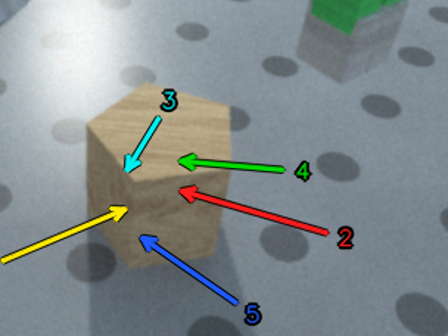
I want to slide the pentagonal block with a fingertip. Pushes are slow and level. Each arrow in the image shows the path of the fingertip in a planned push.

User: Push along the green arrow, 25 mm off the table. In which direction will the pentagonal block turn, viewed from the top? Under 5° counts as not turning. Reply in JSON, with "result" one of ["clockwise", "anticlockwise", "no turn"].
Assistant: {"result": "no turn"}
